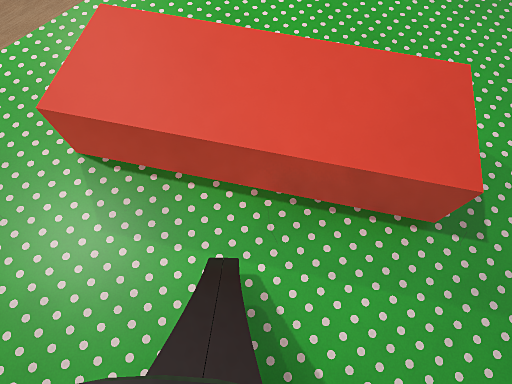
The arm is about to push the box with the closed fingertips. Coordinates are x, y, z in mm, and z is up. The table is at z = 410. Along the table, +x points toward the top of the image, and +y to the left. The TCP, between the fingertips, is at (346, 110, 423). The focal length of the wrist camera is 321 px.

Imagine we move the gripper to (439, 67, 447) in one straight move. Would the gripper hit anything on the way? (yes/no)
yes

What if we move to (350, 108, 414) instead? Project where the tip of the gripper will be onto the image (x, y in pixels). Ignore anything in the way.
(228, 257)
